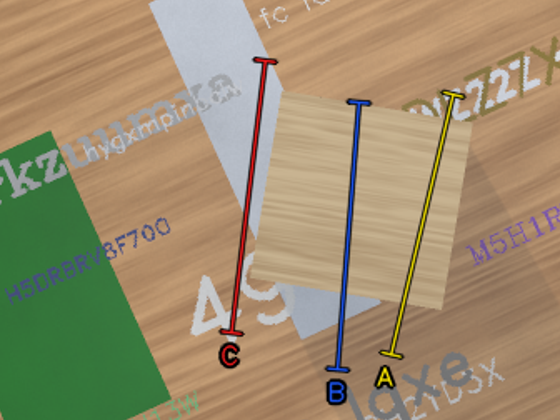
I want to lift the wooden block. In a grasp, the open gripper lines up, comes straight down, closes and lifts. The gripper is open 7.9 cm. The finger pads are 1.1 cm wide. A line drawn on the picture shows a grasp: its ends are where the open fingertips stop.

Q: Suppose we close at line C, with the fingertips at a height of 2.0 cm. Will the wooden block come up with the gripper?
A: No.
